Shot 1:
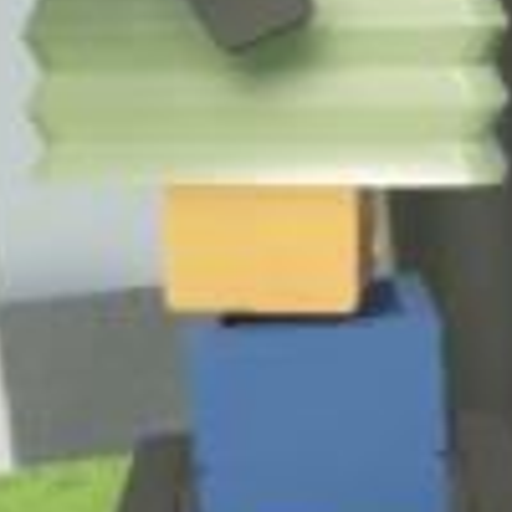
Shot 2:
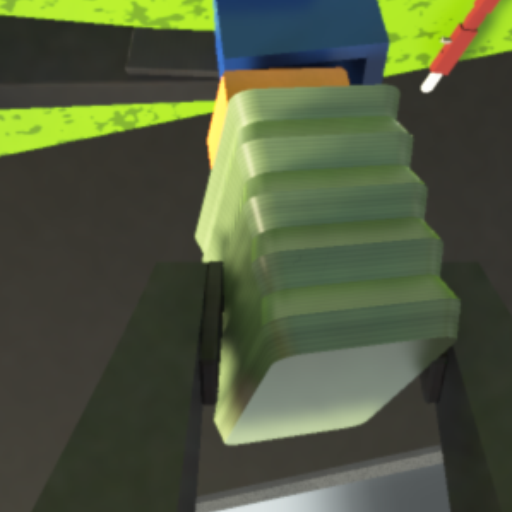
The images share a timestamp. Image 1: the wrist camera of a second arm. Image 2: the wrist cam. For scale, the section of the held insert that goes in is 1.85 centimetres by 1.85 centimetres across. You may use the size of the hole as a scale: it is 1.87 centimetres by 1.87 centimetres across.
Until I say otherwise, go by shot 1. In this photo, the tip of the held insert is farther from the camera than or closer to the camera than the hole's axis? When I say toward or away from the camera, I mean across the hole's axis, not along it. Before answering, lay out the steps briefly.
Shot 1: leading end at x=276, y=294, hole at x=310, y=302
Shot 2: leading end at x=273, y=101, hole at x=304, y=99
Let g be the gap along the axis, d the offset away from shot 1's camera, and s the offset to the right in shot 1
s ≈ -3.5 mm
In shot 1 it looks 1.0 mm out along the axis: 0.98 g + 0.2 d = 1.0
In shot 2 it looks -4.8 mm across the axis (right is positive): 0.99 d - 0.14 s = -4.8
Solving: g = 2.1 mm, d = -5.3 mm
=> Closer
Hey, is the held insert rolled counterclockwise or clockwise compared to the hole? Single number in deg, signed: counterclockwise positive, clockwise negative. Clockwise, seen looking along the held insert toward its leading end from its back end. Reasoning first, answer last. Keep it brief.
Across its leading end, its midline runs from x=192, y=293 to x=361, y=295
Matched to the hole, that would run from x=190, y=295 to x=361, y=293
So it's rolled about 9° clockwise
=> -9
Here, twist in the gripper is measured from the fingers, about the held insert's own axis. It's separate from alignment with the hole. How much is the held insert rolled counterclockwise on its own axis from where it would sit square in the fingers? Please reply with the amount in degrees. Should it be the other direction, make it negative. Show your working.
Across its leading end, its midline runs from x=192, y=293 to x=361, y=295
Square in the fingers, that would run from x=190, y=295 to x=361, y=292
So it's rolled about 10° clockwise
=> -10
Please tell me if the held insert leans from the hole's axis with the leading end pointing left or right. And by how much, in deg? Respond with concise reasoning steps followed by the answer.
Leading end at x=276, y=294
20 mm back along its center line: x=272, y=96
If it were straight, that would be at x=261, y=96
The difference has a component of 11.3 px right
At about 10.06 px/mm, that's 11.3 / 10.06 = 1.1 mm
Its back end leans asin(1.1 / 20) = 3° that way, so its leading end points left
=> 3 deg left
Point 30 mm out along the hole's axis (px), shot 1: x=290, y=12
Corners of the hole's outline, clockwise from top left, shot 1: x=226, y=291, x=392, y=279, x=404, y=314, x=218, y=327
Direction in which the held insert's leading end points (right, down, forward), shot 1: [0.02, 0.97, 0.26]
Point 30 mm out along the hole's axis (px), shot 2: x=339, y=274
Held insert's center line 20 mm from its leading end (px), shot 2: x=295, y=220
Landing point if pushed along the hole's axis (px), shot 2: x=271, y=90
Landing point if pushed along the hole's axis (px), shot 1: x=277, y=315
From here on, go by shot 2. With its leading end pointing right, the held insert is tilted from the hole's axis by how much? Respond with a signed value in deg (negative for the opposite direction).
0
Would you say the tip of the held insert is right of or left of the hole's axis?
Left
